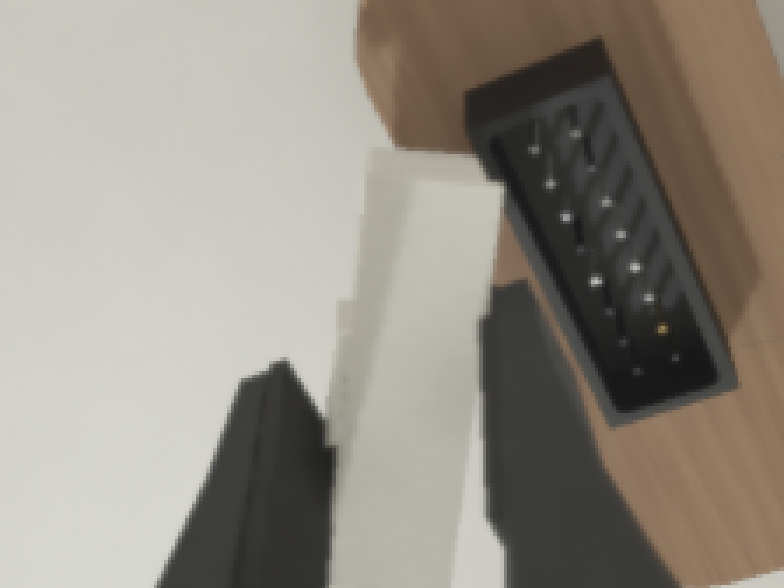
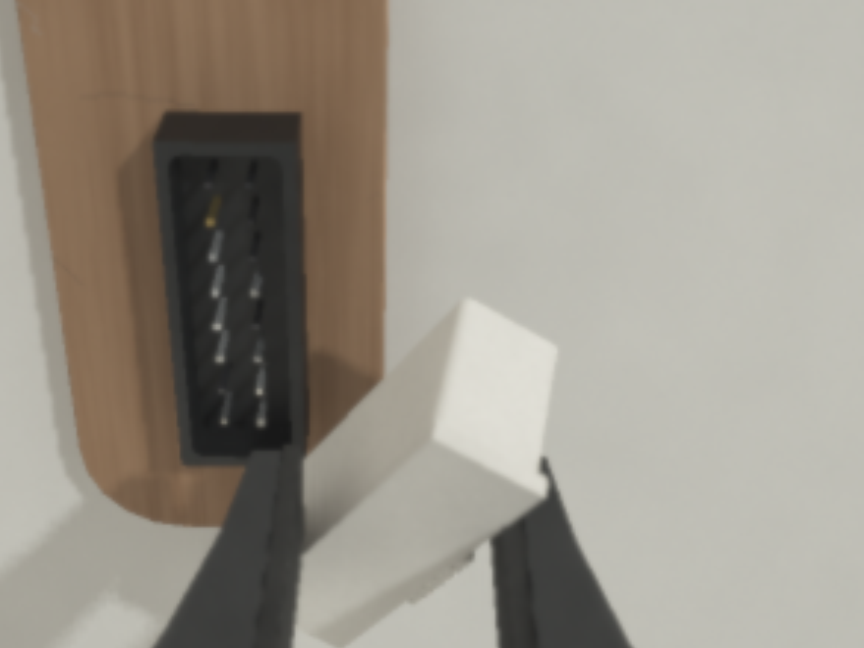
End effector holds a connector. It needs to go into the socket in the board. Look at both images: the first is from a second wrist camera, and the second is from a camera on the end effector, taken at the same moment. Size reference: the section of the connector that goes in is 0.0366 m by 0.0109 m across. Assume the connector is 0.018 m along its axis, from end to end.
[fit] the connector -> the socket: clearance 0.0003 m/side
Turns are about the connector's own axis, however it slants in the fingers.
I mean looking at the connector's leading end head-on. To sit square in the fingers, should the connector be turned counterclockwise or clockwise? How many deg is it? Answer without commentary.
29° clockwise
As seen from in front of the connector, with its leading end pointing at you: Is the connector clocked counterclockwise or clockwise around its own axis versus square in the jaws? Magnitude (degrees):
29° counterclockwise
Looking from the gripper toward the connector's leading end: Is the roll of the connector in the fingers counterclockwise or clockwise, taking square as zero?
clockwise
